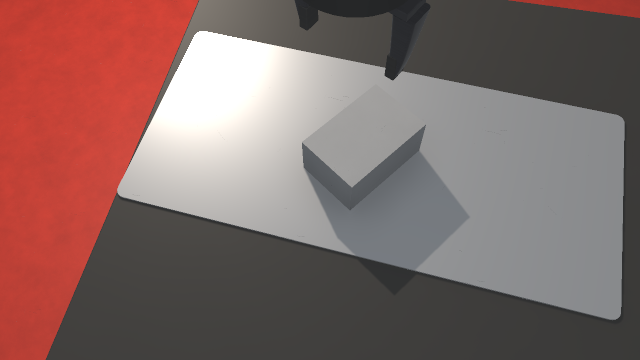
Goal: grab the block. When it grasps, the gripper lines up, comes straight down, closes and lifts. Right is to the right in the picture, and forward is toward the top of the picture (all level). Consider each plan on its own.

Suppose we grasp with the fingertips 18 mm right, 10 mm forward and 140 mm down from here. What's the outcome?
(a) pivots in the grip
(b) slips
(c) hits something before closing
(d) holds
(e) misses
c

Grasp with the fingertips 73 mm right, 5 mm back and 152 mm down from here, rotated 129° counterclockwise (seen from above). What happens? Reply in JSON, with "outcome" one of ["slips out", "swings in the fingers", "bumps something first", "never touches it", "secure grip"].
{"outcome": "slips out"}

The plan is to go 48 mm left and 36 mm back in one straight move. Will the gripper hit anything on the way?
No
